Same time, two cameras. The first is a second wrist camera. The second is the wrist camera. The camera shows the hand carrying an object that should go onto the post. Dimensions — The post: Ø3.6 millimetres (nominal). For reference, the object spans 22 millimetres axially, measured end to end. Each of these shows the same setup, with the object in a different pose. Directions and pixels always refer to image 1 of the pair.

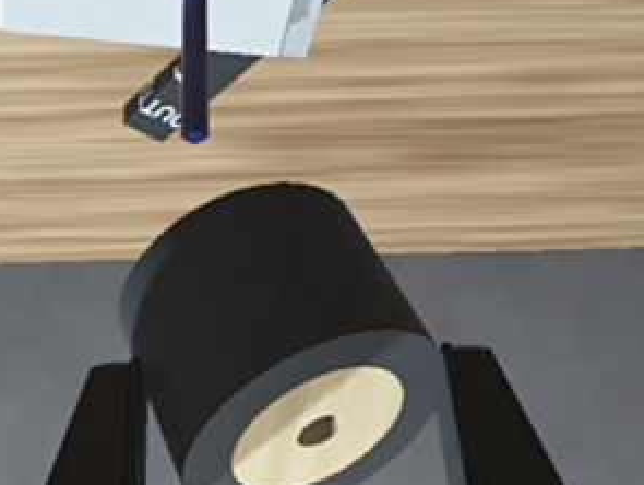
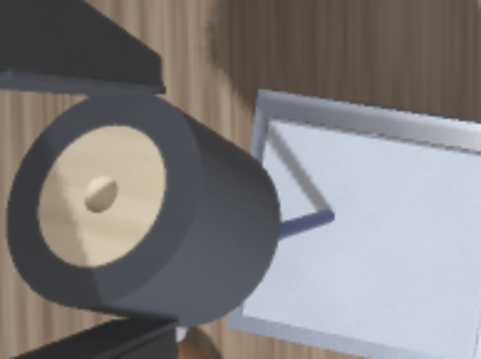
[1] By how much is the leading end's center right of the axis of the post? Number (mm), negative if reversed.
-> 5.0

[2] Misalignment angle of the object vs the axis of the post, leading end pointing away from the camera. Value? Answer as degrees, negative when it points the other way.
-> 6

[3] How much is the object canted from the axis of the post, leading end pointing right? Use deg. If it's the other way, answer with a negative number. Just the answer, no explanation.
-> -20

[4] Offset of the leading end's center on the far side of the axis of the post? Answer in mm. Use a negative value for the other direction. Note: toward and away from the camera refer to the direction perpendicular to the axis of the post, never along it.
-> 4.5

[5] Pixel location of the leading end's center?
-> (239, 273)

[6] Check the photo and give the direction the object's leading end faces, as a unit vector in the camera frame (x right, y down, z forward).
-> [-0.39, -0.58, 0.72]

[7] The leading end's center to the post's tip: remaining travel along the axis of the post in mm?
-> 16.6 mm

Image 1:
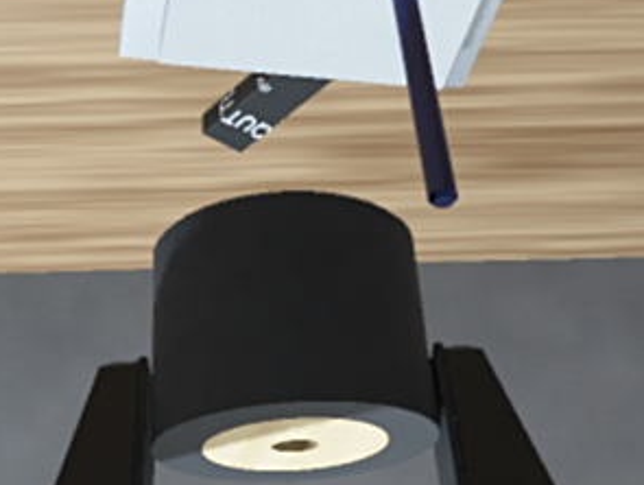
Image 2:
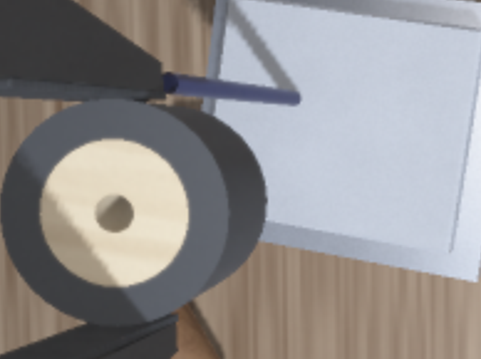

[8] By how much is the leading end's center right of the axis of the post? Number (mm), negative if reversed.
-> -18.6

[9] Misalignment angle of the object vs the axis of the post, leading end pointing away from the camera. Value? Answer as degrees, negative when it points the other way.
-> -10

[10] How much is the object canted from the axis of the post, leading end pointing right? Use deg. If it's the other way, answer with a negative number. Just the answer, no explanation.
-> 1

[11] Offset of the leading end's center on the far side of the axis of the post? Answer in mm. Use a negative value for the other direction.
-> 0.0

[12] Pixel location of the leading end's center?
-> (283, 246)

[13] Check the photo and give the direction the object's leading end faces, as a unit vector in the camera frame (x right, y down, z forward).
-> [-0.05, -0.82, 0.57]

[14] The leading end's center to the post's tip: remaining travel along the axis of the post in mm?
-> 3.4 mm

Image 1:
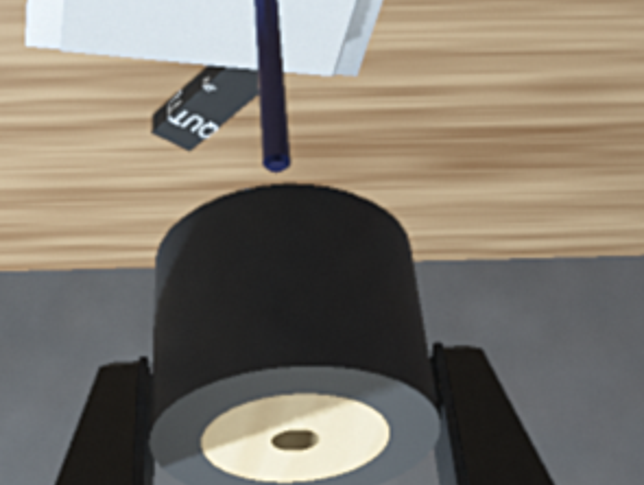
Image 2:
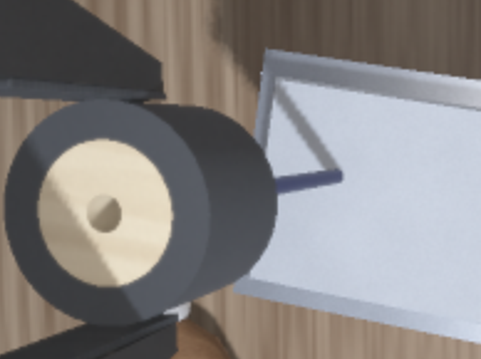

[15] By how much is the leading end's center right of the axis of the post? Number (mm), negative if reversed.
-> 0.0

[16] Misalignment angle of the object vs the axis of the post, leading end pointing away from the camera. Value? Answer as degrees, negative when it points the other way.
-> 0

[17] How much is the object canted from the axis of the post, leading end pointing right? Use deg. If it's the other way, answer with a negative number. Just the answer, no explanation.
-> 0

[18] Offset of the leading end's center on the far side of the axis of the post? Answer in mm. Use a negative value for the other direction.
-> -0.1

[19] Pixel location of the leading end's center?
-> (283, 257)

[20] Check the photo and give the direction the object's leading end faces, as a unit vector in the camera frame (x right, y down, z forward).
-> [-0.05, -0.70, 0.71]

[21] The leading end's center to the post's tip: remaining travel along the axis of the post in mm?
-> 13.4 mm

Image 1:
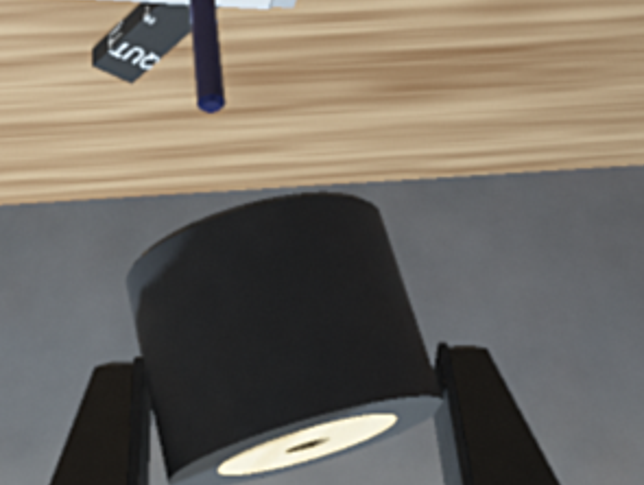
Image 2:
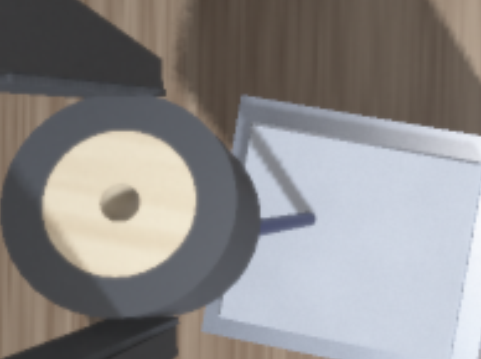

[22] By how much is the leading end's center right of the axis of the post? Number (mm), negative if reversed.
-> 3.3

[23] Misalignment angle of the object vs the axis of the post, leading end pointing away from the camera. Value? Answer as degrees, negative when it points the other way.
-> -12

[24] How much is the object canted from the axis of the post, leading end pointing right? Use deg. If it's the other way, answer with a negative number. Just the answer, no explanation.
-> -9

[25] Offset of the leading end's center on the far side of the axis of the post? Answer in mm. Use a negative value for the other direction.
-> 0.3

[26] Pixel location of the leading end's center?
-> (253, 246)

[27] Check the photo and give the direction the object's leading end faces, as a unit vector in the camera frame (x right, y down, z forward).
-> [-0.26, -0.84, 0.47]

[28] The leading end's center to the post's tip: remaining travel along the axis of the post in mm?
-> 19.9 mm

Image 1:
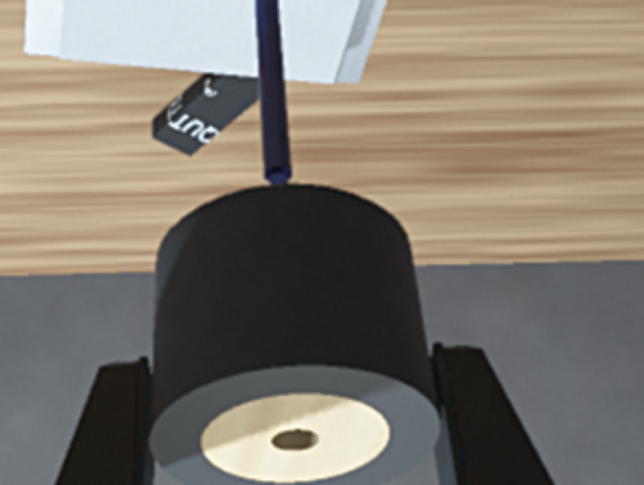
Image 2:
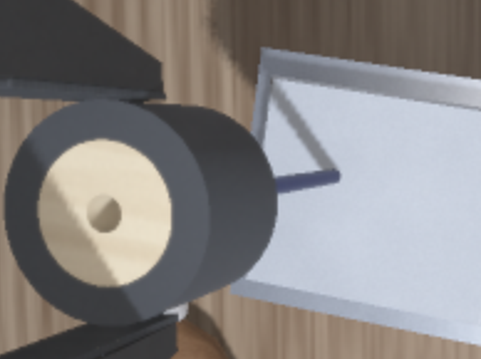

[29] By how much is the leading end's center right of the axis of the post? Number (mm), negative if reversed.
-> 0.0

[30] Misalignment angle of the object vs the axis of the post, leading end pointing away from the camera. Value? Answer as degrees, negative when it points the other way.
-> 0

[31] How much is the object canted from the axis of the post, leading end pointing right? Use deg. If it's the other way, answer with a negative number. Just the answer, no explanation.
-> 0

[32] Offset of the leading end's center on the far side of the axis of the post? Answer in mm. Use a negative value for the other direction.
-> 0.0

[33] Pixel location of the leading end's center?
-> (283, 257)

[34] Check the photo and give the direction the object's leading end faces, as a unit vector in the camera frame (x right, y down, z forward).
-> [-0.05, -0.70, 0.71]

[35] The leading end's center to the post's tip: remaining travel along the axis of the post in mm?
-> 11.4 mm
